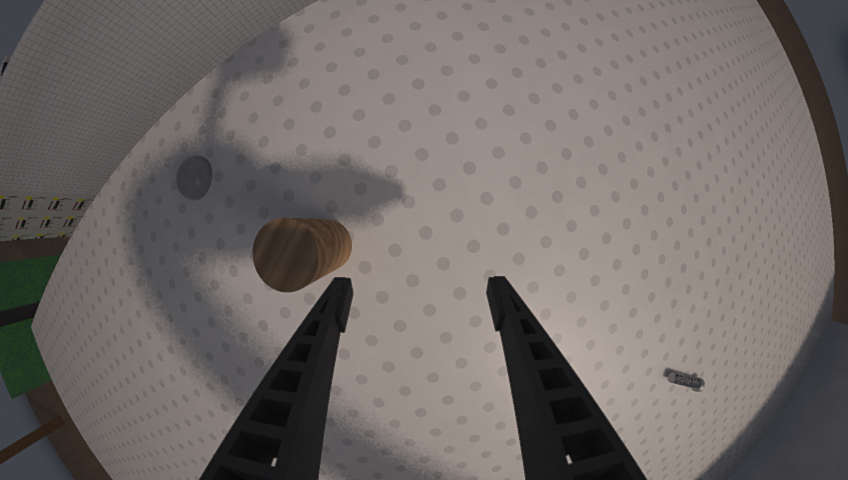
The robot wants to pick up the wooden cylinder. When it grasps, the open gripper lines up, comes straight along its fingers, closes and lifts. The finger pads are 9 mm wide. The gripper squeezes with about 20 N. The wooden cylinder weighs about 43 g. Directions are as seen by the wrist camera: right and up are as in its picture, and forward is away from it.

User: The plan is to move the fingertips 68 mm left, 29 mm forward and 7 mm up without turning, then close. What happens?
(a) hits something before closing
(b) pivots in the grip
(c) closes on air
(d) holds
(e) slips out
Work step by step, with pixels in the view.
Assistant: Open fingertips: (250, 261) and (343, 263)
Their height above the table: 52 mm
Way in: clear.
The fingers overlap it by 23 mm from their tips.
Width at the pads: 34 mm
Once gripped, the pads press on it about 10° from head-on.
Weight: about 43 g
Center of mass: (309, 249)
The pads can hold that.
Answer: d

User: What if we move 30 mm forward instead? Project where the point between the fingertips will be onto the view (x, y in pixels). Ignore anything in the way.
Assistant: (420, 276)

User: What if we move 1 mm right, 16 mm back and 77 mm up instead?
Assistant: (421, 89)

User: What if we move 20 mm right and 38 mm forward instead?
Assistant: (457, 275)
